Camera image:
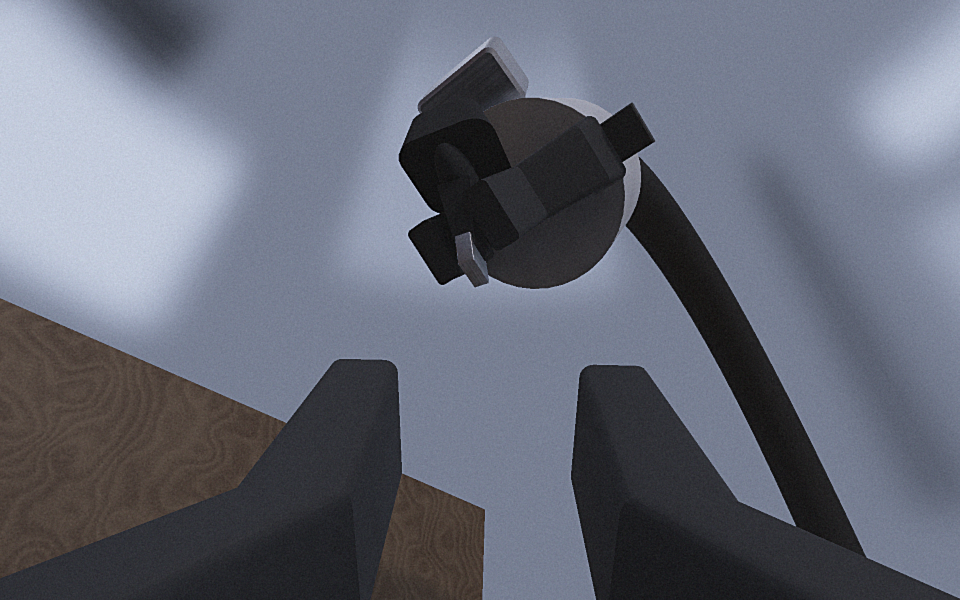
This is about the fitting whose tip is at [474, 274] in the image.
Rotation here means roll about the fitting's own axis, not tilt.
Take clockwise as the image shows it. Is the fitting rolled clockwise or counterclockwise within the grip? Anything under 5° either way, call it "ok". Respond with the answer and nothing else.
clockwise
